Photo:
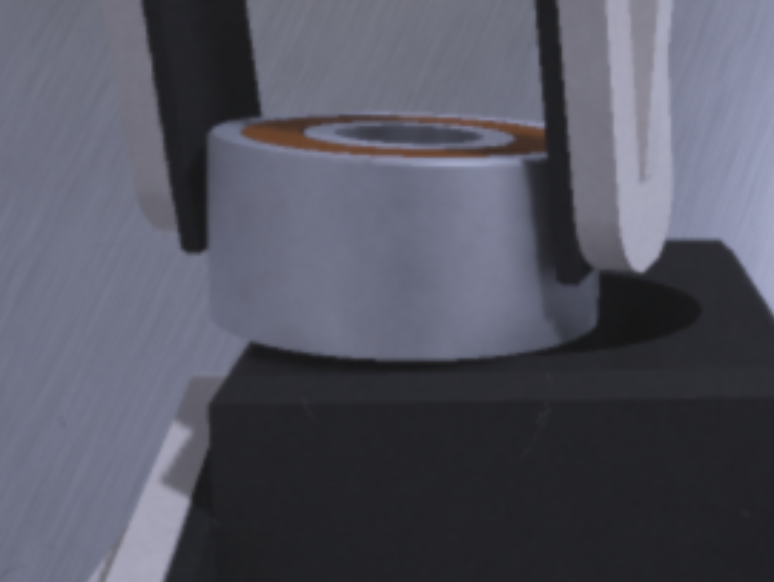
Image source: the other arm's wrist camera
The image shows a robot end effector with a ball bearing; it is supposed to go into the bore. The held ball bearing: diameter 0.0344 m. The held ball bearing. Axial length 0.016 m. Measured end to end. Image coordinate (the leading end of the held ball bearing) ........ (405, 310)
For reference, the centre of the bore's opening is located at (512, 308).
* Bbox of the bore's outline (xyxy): [320, 269, 701, 356]
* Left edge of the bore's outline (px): (321, 312)
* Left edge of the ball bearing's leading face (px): (210, 306)
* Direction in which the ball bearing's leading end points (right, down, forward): [-0.04, 0.98, 0.18]
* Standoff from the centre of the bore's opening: 0.9 mm
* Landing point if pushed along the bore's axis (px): (405, 321)
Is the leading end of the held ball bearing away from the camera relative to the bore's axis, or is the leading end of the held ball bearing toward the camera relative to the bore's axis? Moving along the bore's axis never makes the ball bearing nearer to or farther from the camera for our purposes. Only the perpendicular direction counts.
Toward
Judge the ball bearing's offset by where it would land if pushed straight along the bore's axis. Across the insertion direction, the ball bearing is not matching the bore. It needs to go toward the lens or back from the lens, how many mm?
Back from the lens, 4.2 mm.
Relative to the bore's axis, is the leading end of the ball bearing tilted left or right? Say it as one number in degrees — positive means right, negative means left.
-3
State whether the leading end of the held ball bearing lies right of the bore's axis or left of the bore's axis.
Left
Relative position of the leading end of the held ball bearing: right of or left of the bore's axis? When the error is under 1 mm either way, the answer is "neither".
Left
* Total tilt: 3°
